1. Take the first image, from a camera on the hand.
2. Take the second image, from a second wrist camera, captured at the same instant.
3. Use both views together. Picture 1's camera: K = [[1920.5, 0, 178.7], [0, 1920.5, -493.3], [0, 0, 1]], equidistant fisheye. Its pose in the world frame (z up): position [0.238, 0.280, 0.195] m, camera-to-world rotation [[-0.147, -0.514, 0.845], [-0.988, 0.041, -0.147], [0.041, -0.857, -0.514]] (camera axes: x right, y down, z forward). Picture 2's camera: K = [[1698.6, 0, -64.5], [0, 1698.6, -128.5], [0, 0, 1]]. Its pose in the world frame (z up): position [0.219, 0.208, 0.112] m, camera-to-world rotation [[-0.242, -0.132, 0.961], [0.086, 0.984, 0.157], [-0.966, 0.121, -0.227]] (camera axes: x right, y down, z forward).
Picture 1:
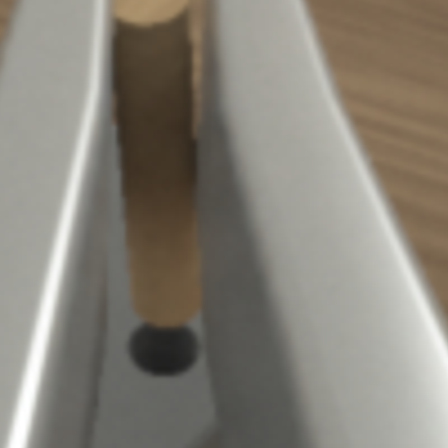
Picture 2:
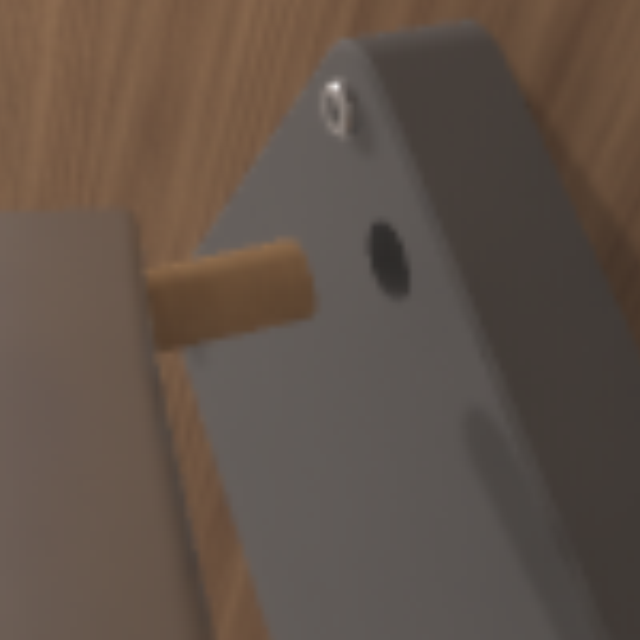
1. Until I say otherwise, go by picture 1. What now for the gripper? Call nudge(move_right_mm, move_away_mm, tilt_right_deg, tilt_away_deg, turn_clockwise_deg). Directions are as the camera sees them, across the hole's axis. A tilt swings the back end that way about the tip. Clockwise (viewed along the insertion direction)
nudge(0.0, 0.0, 5, -4, 0)
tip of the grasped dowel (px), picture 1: (167, 299)
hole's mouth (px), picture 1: (164, 347)
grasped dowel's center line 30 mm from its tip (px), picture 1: (150, 47)
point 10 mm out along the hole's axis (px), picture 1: (168, 282)
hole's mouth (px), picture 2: (388, 261)
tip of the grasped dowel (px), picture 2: (300, 278)
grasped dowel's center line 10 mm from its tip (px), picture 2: (175, 306)
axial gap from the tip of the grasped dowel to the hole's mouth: 7.5 mm
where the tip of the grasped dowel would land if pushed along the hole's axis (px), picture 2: (388, 261)
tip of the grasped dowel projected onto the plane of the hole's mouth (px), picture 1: (164, 347)
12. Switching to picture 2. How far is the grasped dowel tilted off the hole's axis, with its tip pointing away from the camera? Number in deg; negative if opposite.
-6
